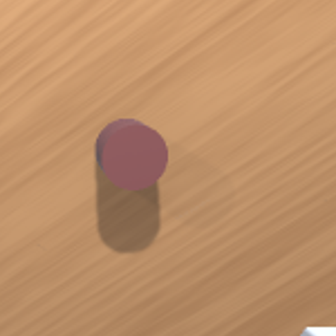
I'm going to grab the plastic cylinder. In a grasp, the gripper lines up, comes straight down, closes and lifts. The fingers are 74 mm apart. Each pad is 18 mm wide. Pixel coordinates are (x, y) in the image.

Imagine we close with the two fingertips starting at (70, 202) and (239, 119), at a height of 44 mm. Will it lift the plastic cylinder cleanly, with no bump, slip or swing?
No.
